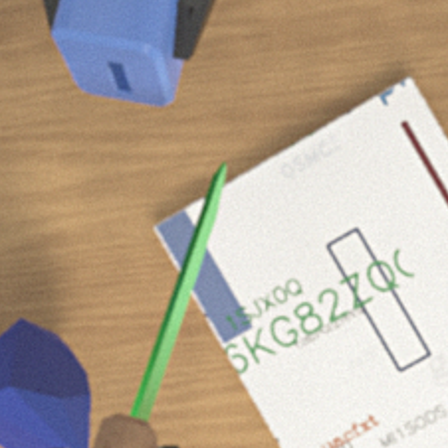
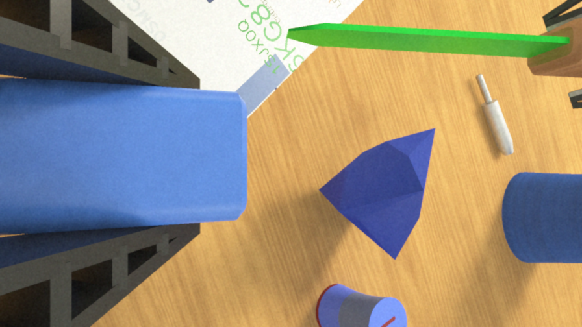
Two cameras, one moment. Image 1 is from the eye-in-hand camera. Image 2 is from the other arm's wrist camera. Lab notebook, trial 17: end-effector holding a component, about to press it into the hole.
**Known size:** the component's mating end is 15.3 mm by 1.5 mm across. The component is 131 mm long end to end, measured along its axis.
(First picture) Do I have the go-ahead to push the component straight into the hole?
Not yet. Tilt the component's back end 6° right and 19° away from the camera, pivoting on its tip. Shift the component 28.8 mm left and 5.0 mm away from the camera. Then guide it straight in.
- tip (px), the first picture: (224, 169)
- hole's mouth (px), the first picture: (119, 78)
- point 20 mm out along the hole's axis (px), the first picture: (98, 158)
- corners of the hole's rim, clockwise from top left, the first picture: (105, 61), (120, 64), (131, 94), (118, 92)
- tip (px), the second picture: (287, 33)
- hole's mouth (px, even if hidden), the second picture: (222, 151)
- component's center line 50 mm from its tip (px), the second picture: (482, 44)
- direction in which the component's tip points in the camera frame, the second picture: [-1.00, -0.03, -0.09]
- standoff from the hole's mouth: 16.6 mm
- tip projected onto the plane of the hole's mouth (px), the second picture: (221, 24)
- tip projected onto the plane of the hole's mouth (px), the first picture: (240, 102)
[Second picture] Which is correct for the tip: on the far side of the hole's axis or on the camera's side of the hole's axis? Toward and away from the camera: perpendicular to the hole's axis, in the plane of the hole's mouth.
far side
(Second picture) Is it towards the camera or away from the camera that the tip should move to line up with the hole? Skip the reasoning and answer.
towards
